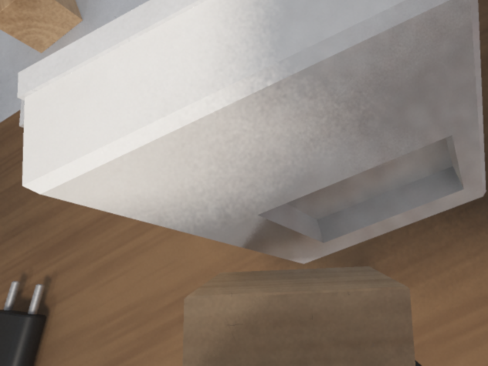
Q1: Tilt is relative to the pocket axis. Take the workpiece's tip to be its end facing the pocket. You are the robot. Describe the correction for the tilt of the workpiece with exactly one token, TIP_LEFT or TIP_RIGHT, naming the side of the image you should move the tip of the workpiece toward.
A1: TIP_LEFT

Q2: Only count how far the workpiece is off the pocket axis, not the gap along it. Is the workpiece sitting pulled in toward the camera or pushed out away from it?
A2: Pulled in toward the camera, 4.0 mm.

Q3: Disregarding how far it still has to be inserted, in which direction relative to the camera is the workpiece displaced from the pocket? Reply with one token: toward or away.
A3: toward

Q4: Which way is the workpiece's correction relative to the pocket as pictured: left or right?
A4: Right

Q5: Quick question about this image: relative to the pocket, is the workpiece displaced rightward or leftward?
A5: It's displaced leftward.

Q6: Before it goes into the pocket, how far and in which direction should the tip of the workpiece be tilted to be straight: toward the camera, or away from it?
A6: 15° away from the camera

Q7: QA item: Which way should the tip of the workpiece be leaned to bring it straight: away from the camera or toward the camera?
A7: The tip should be leaned 15° away from the camera.

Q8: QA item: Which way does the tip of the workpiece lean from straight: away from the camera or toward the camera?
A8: The tip leans 15° toward the camera.
